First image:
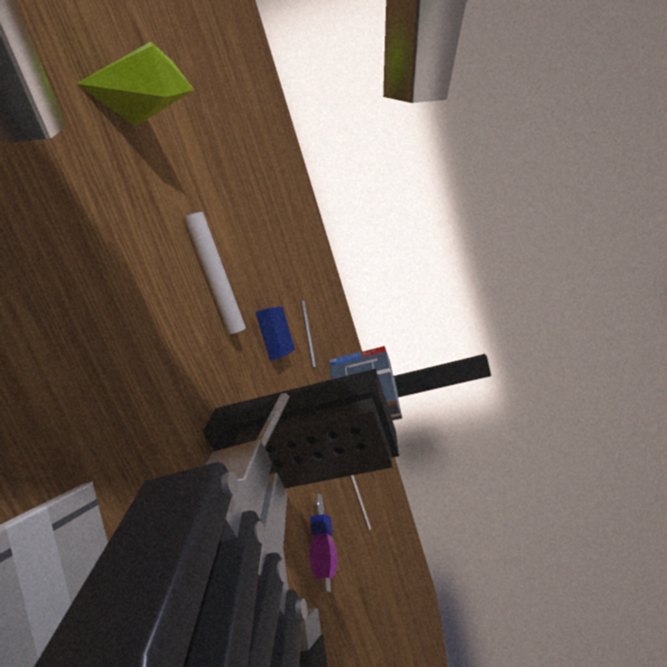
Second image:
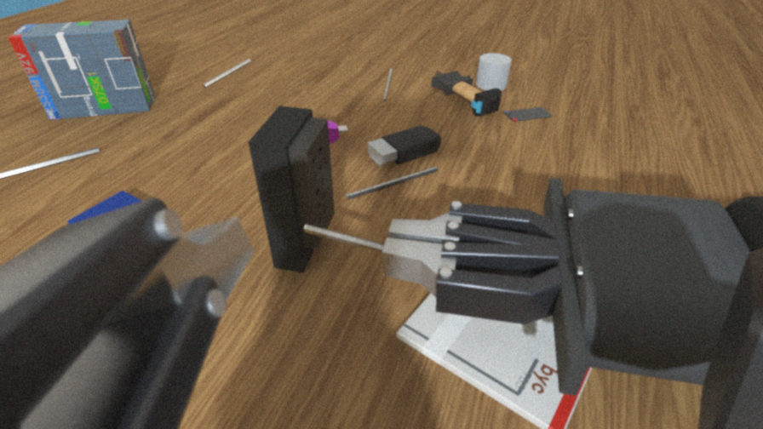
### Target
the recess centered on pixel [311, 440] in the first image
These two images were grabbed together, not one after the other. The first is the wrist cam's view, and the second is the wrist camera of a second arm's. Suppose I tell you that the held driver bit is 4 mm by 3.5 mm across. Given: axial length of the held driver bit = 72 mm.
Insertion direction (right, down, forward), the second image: [-0.98, -0.14, 0.15]
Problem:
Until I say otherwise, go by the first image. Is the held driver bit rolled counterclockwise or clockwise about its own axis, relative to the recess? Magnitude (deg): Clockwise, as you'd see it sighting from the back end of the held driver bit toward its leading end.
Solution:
Hard to tell from this view: probably between 6° clockwise and 26° counterclockwise. A closer look or another angle would help.
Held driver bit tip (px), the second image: (305, 227)
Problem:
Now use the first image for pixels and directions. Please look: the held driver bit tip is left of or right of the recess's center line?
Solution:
Left
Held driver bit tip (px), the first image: (285, 396)
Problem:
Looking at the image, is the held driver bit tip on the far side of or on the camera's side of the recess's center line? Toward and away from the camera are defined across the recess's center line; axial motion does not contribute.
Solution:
Camera's side
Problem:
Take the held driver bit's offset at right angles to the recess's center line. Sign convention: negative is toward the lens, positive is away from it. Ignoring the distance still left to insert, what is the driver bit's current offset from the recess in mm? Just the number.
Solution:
-21
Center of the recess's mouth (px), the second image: (317, 192)
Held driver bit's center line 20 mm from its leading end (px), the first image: (267, 431)
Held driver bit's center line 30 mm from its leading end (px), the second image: (368, 244)
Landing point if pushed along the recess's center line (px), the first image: (285, 393)
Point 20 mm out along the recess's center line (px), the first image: (305, 477)
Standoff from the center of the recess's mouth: 2 mm
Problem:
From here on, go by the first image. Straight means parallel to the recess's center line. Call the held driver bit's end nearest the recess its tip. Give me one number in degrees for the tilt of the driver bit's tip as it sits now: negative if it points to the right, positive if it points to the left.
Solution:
-7°
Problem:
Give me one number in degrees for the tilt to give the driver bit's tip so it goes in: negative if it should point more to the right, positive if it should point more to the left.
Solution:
+7°
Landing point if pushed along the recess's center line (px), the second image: (301, 227)
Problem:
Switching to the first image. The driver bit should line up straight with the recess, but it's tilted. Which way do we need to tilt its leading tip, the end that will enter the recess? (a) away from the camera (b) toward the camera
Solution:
a
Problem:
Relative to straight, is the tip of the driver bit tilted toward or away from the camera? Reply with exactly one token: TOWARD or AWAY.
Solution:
TOWARD
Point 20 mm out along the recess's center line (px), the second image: (356, 197)
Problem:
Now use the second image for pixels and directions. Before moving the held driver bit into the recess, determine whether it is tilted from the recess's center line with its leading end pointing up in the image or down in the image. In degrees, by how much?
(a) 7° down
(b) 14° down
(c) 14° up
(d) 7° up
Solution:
d
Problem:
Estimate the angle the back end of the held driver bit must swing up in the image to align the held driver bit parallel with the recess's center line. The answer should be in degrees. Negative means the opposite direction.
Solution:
+7
